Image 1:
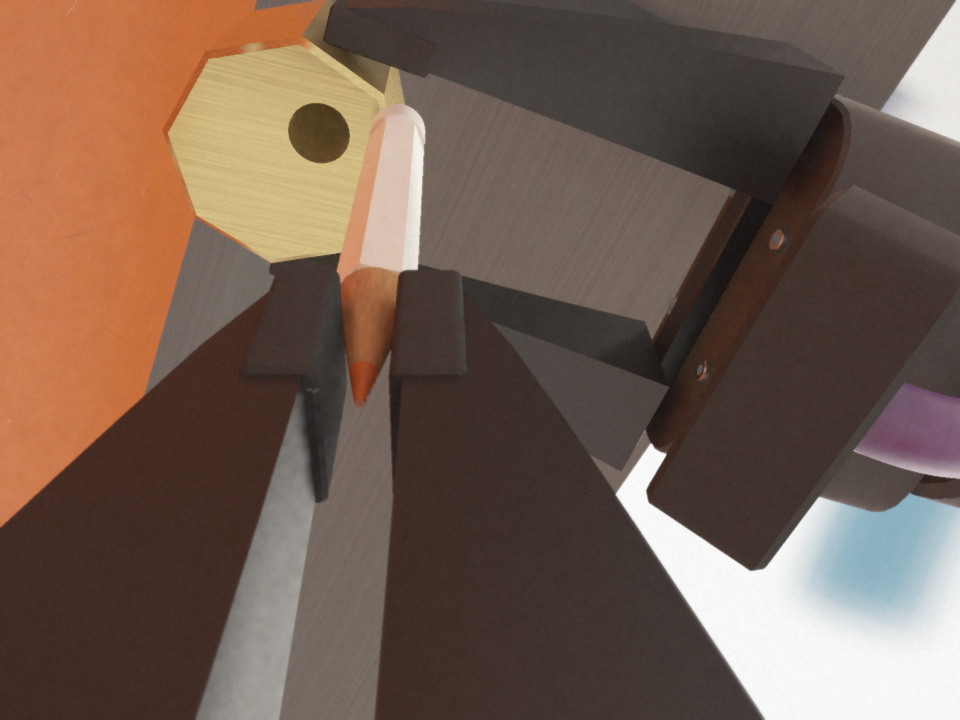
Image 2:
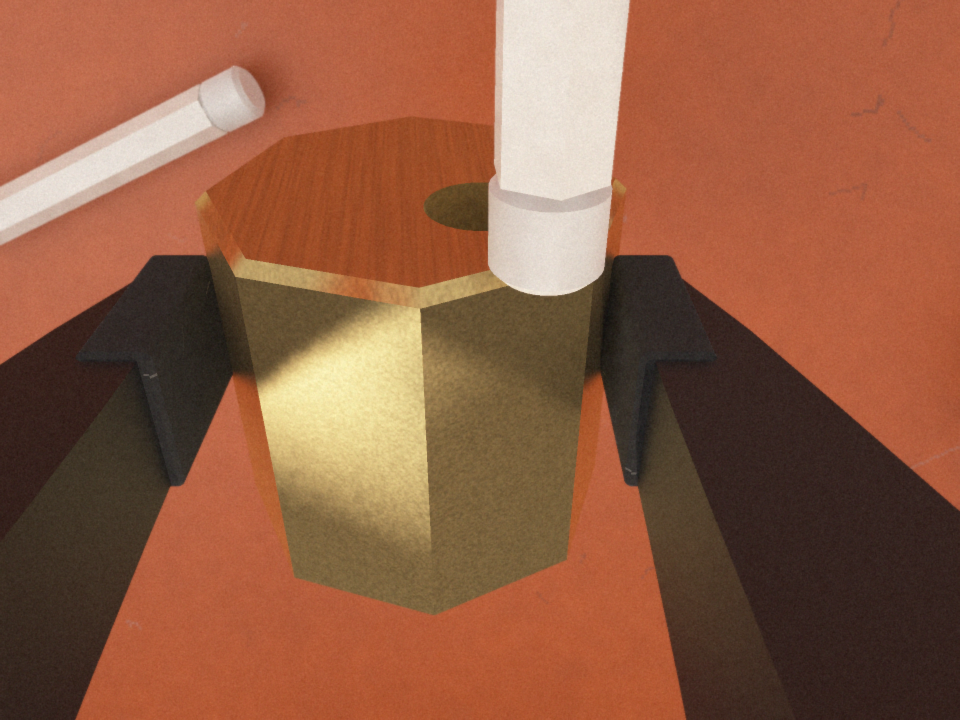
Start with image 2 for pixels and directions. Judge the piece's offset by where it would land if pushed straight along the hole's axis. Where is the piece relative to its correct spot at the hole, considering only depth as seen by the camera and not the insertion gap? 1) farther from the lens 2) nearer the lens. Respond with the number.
2
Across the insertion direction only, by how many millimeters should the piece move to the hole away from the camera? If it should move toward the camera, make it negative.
+14 mm
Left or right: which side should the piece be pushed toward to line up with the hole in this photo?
left
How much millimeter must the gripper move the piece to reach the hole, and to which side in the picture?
6 mm to the left
